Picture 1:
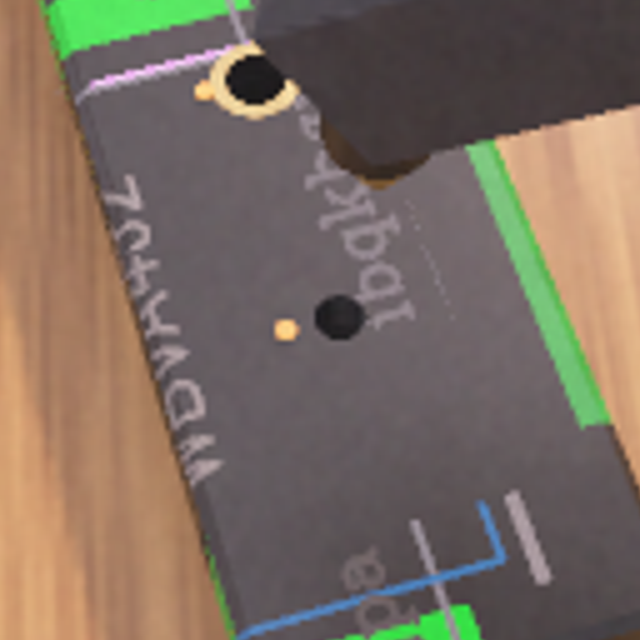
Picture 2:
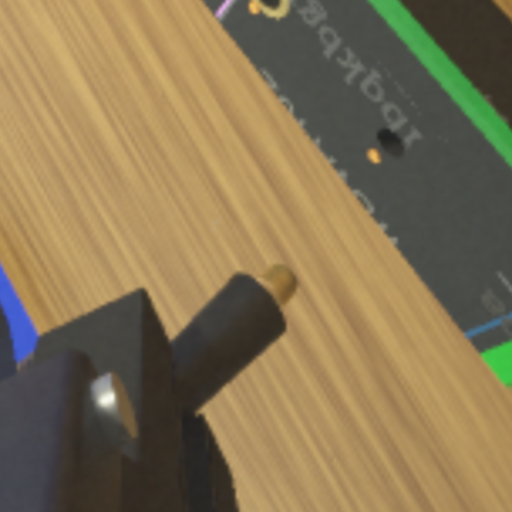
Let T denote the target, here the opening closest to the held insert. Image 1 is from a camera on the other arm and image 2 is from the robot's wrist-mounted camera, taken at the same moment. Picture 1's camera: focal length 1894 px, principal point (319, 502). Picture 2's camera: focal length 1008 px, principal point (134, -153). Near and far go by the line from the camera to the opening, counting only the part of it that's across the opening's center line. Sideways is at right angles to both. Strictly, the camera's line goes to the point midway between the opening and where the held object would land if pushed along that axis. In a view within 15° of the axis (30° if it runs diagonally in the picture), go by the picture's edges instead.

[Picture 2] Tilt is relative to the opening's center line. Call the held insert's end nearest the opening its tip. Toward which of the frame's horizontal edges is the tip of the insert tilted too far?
Toward the top edge
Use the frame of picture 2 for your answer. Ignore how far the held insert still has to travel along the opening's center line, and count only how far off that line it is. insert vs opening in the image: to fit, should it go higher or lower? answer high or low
high
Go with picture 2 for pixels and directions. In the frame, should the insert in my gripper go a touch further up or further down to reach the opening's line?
up
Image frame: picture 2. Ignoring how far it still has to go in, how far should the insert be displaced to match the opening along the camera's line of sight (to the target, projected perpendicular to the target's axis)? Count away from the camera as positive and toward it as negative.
+2 mm
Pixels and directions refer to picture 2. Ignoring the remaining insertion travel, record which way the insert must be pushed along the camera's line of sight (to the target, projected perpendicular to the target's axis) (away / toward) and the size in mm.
Away, 2 mm
